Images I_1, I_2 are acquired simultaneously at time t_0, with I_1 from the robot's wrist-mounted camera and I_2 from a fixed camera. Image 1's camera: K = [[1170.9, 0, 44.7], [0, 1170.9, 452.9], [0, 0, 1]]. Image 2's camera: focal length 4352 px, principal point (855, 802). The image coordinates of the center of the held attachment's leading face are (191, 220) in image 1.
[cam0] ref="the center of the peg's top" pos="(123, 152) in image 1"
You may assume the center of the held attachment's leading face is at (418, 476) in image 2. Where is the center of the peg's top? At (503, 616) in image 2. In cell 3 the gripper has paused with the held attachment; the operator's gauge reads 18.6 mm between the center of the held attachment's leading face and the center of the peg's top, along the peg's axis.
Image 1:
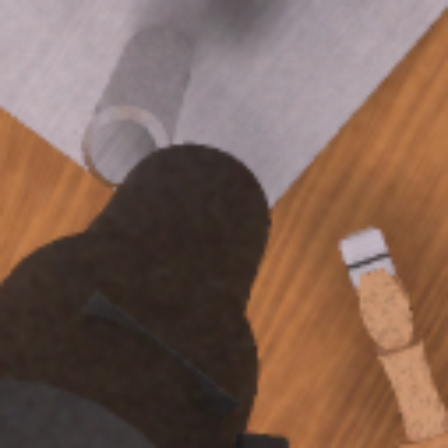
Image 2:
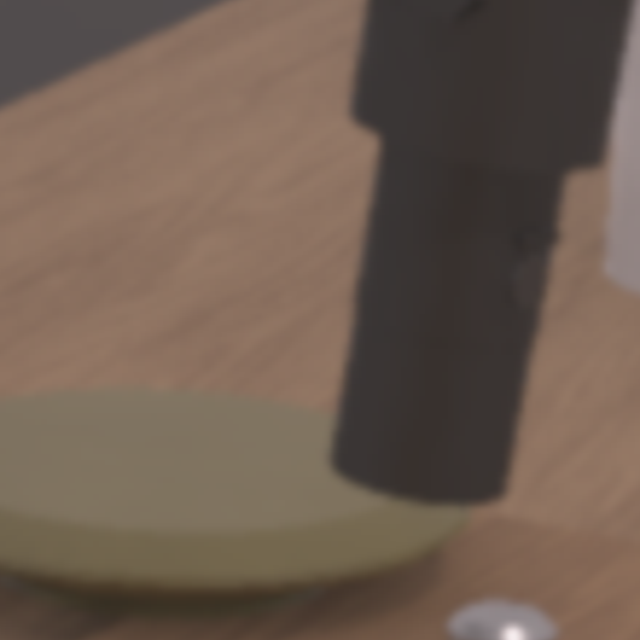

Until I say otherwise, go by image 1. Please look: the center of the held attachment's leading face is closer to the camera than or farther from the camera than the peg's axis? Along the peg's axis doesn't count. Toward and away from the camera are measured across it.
Farther

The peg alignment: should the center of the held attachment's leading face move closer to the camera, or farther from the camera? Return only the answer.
Closer

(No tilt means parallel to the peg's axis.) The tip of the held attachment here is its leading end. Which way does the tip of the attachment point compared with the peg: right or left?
Right

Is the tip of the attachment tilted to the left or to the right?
The tip is tilted to the right.
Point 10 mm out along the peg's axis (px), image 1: (116, 171)
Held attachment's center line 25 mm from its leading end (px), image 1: (159, 282)
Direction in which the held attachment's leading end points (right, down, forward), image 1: [0.29, -0.53, 0.80]
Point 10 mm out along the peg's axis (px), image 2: (507, 550)
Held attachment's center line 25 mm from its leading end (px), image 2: (447, 311)
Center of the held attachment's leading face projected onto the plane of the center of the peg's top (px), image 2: (411, 598)
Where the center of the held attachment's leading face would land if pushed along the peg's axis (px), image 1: (199, 181)
